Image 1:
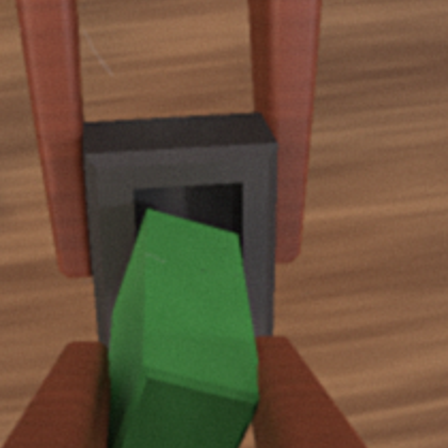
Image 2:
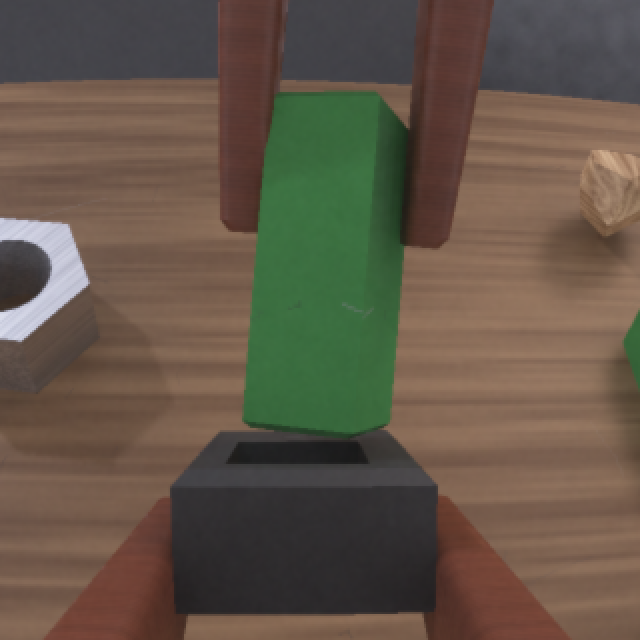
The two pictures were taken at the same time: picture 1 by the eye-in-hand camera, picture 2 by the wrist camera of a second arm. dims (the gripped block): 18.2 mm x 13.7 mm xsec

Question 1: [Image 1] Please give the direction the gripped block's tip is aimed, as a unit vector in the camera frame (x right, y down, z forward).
[-0.05, -0.43, 0.90]
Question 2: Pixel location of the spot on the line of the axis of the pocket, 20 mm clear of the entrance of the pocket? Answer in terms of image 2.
[297, 289]
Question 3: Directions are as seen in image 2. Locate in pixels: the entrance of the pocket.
[297, 451]
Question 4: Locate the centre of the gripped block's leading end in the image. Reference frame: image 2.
[320, 428]
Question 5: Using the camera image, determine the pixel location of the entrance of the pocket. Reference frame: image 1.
[189, 248]
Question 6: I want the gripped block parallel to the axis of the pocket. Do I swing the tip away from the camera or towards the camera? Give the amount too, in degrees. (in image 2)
0 deg
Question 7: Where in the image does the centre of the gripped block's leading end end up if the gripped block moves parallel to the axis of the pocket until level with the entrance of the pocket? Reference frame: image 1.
[172, 263]
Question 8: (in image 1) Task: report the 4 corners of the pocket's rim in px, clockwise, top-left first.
[133, 189], [243, 182], [242, 303], [139, 310]
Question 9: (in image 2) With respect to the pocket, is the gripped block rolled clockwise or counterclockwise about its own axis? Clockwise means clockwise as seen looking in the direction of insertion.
Clockwise
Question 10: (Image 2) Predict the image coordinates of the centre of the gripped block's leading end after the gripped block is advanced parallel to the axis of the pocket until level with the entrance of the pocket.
[320, 449]
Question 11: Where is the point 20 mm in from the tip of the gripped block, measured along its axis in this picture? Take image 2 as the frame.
[333, 270]
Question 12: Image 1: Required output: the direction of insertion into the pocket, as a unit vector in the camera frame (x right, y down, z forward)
[-0.13, -0.43, 0.89]
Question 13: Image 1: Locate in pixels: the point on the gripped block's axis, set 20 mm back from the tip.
[175, 345]
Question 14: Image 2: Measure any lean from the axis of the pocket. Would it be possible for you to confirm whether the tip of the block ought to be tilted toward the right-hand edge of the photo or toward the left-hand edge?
It ought to be tilted toward the right-hand edge.
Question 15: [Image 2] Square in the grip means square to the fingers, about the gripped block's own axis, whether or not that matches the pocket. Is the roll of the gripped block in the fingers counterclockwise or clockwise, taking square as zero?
Clockwise
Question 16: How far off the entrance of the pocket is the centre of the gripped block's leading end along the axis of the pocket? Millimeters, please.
2.7 mm
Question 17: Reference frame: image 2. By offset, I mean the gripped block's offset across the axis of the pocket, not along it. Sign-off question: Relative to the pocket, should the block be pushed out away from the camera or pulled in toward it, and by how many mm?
In toward the camera, 2.3 mm
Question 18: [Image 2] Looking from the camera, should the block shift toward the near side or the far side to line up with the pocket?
Near side
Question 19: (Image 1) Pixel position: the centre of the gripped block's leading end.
[173, 271]
